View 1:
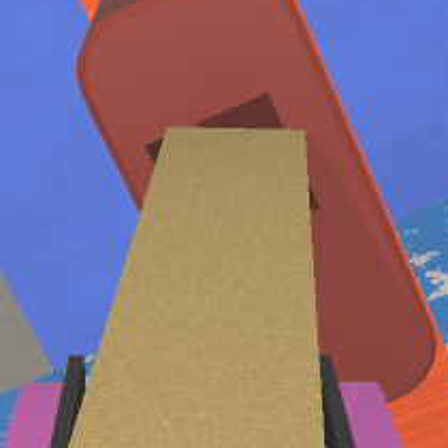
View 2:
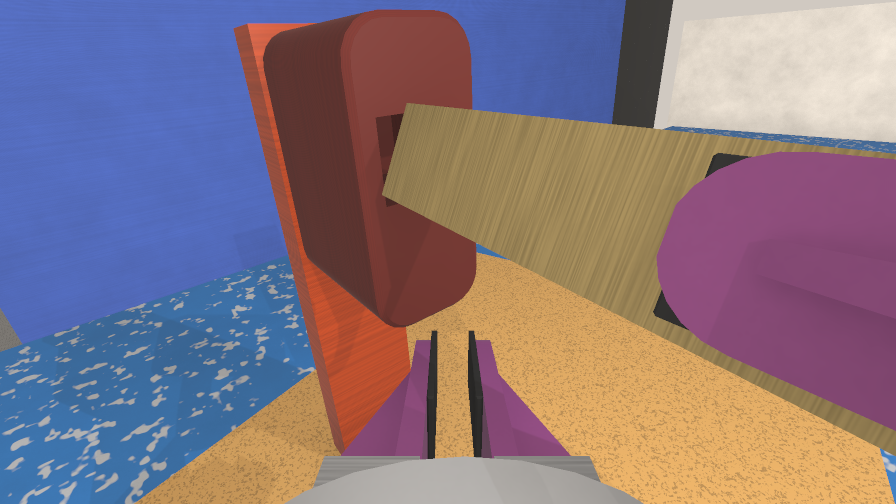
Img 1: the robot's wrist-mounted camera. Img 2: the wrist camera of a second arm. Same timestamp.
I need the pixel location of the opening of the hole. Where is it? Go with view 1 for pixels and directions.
(233, 177)
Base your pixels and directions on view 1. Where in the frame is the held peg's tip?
(234, 192)
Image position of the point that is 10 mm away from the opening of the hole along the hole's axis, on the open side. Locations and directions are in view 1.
(235, 197)
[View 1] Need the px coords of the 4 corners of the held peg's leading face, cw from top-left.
(167, 126), (304, 129), (300, 256), (167, 252)
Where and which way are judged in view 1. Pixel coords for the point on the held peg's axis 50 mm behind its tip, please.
(219, 334)
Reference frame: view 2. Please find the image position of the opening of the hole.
(418, 156)
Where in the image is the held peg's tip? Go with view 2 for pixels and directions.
(431, 161)
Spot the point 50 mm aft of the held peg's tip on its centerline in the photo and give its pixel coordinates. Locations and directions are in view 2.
(589, 209)
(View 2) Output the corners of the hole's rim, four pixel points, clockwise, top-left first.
(375, 117), (449, 106), (453, 188), (386, 207)
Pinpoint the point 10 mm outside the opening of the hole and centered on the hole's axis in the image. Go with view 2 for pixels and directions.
(440, 161)
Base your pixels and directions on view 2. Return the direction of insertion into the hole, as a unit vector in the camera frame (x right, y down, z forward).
[-0.62, -0.31, 0.72]
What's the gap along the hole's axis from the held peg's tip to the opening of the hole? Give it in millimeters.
6.3 mm
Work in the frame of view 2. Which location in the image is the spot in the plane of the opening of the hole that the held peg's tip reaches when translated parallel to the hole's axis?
(417, 158)
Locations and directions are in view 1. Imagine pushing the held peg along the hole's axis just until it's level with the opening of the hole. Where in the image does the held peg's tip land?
(233, 180)
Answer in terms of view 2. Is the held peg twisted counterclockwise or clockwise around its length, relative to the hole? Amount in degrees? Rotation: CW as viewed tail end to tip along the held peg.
clockwise, 24 deg
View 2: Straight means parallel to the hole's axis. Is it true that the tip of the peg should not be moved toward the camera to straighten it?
No
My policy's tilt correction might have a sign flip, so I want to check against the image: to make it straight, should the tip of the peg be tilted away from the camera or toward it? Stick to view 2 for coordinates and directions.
The tip should be tilted toward the camera.
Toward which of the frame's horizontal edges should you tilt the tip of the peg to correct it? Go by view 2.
Toward the bottom edge
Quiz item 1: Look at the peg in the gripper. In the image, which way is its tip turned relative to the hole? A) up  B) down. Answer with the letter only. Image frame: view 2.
A
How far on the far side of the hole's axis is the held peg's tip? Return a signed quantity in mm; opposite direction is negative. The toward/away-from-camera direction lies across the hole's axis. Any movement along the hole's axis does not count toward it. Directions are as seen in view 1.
0.5
